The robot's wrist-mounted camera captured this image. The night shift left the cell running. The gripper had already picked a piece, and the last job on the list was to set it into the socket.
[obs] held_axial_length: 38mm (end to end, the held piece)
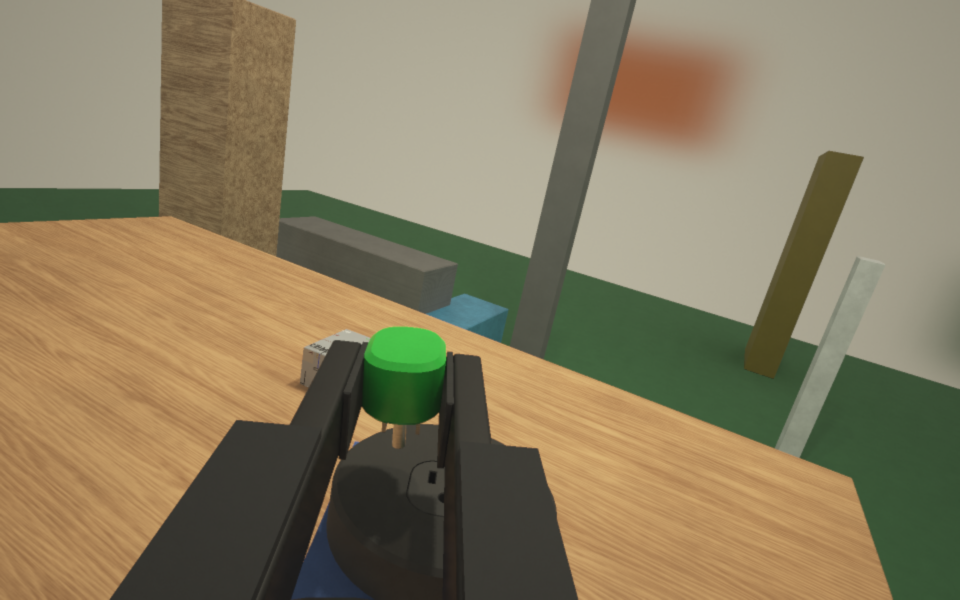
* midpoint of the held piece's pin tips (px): [399, 437]
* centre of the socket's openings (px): [447, 488]
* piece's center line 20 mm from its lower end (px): [403, 389]
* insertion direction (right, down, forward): [-0.20, 0.93, 0.30]
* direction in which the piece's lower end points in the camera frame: [-0.12, 0.94, 0.31]
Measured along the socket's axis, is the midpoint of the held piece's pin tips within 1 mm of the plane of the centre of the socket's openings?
no
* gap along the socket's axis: 20 mm
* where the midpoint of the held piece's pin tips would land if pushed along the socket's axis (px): [392, 481]
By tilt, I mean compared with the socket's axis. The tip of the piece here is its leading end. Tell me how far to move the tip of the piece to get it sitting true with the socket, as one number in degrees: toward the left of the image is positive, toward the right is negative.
5°
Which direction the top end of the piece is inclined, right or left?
It is inclined to the left.
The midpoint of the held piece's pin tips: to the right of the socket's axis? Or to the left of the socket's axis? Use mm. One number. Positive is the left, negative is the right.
21
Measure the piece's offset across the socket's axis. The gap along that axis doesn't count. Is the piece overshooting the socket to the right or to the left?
left
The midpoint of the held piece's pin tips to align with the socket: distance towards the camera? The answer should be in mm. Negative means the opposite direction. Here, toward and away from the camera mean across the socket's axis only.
-2
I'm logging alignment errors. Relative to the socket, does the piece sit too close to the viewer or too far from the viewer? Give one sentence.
It sits too close to the viewer.
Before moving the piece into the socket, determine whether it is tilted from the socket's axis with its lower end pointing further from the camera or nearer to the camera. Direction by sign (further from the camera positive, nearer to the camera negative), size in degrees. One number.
0
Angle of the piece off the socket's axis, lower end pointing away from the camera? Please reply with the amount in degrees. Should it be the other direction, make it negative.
0
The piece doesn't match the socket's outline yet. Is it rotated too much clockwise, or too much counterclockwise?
It's rotated too much counterclockwise.
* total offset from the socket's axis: 22 mm
